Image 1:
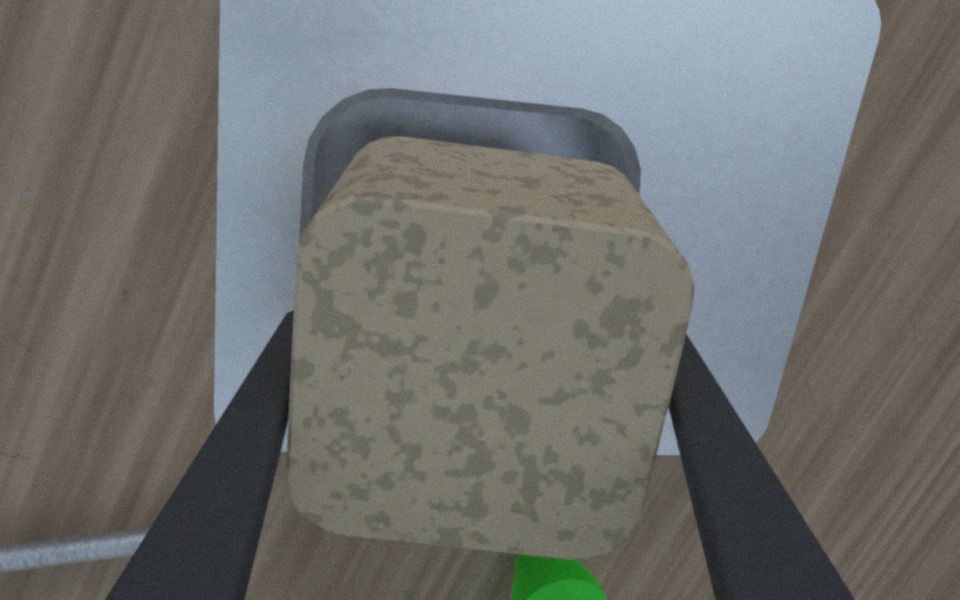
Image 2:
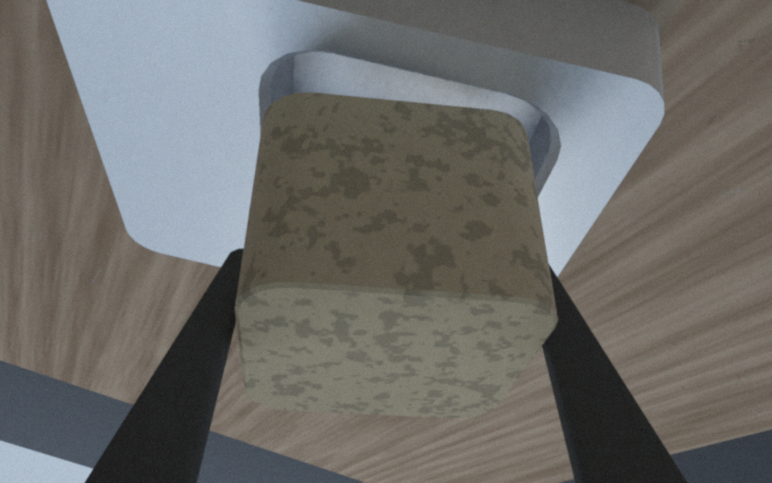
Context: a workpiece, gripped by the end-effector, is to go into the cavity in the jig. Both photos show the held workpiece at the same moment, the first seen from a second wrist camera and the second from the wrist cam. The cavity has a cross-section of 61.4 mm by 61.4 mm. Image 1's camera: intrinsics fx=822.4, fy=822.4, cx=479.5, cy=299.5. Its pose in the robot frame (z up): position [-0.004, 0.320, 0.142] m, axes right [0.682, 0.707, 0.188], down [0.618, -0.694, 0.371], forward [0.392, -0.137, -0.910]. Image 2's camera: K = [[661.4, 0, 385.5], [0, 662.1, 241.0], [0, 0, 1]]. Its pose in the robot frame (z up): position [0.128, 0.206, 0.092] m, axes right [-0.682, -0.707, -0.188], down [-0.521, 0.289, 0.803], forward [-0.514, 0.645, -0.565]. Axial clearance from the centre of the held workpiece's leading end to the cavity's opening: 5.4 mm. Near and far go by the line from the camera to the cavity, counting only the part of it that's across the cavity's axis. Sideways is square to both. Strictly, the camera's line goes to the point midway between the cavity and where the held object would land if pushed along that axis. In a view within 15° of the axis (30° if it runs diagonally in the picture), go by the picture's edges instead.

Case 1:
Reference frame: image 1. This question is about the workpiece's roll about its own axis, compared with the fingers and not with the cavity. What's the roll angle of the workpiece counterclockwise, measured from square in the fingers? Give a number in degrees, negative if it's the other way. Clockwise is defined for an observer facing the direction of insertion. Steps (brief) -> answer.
Across its leading end, its midline runs from [342, 271] to [616, 305]
Square in the fingers, that would run from [342, 288] to [618, 288]
So it's rolled about 7° clockwise
=> -7

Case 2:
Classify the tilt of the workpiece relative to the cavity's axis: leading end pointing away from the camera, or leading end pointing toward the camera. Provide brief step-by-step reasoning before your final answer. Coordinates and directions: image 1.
Leading end at [480, 288]
30 mm back along its center line: [480, 356]
If it were straight, that would be at [515, 355]
The difference has a component of 14.6 px toward the camera
At about 5.52 px/mm, that's 14.6 / 5.52 = 2.6 mm
Its tail end leans asin(2.6 / 30) = 5° that way, so its leading end points away from the camera
=> away

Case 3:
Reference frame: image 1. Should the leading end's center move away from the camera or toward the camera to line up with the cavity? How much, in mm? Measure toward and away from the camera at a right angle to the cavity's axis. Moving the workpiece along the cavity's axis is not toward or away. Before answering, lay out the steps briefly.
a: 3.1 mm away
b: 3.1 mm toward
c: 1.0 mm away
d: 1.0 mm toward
Image 1: leading end at [480, 288], cavity at [467, 266]
Image 2: leading end at [385, 187], cavity at [396, 178]
Let g be the gap along the axis, d the offset away from image 1's camera, and s the offset to the right in image 1
s ≈ 0.2 mm
In image 1 it looks 4.9 mm out along the axis: 0.38 g + 0.93 d = 4.9
In image 2 it looks 2.5 mm out along the axis: 0.77 g - 0.53 d + 0.35 s = 2.5
Solving: g = 5.3 mm, d = 3.1 mm
=> b

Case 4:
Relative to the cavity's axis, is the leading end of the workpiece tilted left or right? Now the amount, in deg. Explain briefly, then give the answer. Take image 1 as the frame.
Leading end at [480, 288]
30 mm back along its center line: [480, 356]
If it were straight, that would be at [515, 355]
The difference has a component of 31.3 px left
At about 6.28 px/mm, that's 31.3 / 6.28 = 5.0 mm
Its tail end leans asin(5.0 / 30) = 10° that way, so its leading end points right
=> right, 10°

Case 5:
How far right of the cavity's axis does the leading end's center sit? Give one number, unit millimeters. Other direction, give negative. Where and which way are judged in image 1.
0.2
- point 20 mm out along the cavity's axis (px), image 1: [487, 304]
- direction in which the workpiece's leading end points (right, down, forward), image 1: [0.00, -0.37, 0.93]
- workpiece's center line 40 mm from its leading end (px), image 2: [385, 348]
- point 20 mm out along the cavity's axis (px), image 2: [379, 247]
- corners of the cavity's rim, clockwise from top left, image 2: [266, 45], [569, 115], [489, 274], [271, 223]
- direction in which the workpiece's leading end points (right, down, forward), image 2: [0.00, -0.82, 0.57]
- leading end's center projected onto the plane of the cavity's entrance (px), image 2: [390, 170]
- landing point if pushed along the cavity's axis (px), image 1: [475, 278]

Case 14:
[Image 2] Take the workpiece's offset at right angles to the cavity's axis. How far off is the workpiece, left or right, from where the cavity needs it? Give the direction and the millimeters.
1.9 mm left

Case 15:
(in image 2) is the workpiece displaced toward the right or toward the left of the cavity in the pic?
toward the left
